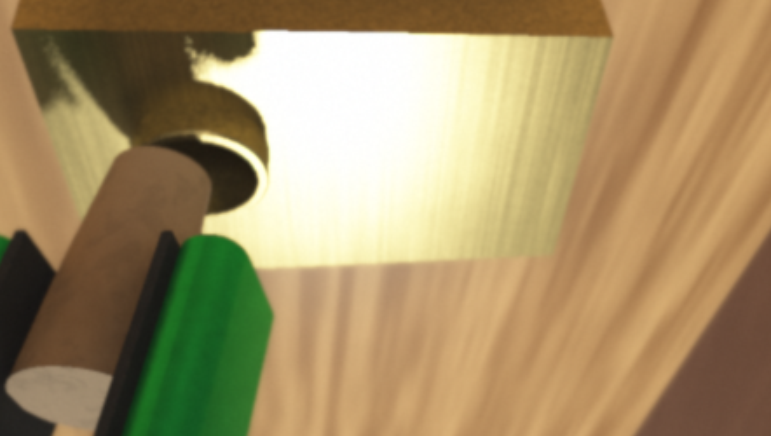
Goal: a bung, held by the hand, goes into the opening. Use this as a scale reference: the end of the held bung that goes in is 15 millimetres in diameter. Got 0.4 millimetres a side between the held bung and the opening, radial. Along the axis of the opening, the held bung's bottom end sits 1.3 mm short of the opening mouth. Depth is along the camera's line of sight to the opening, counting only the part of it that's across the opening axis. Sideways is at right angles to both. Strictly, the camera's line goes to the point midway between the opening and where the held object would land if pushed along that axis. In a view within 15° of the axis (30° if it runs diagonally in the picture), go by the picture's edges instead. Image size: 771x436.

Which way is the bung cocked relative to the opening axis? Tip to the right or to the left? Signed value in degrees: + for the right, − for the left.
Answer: 10
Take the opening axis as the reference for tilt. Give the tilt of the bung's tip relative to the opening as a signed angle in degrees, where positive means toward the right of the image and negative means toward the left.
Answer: +10°
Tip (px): (162, 178)
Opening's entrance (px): (199, 179)
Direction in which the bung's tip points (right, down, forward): [0.01, -0.79, 0.62]
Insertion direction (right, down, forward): [-0.17, -0.78, 0.61]
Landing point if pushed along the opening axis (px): (163, 171)
